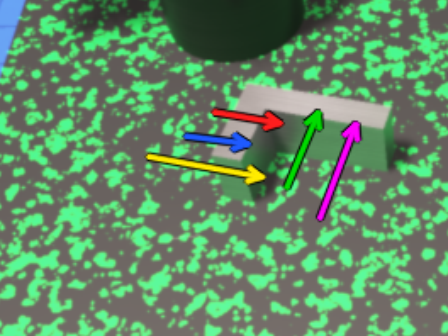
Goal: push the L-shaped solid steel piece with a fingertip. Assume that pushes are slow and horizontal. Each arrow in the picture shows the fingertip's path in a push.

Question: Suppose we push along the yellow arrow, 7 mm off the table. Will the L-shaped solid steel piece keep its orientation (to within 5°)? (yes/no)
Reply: no

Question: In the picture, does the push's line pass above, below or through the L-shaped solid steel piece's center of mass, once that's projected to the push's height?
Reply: Below it

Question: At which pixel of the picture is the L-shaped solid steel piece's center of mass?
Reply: (296, 135)

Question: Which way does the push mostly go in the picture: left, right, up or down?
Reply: right
